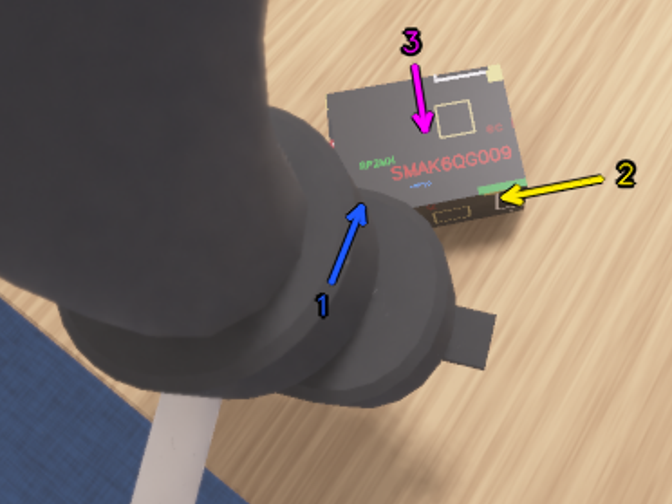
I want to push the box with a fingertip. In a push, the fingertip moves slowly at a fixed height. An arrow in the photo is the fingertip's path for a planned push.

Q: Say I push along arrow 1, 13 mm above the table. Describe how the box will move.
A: It slides, and turns clockwise by about 10° (seen from above).
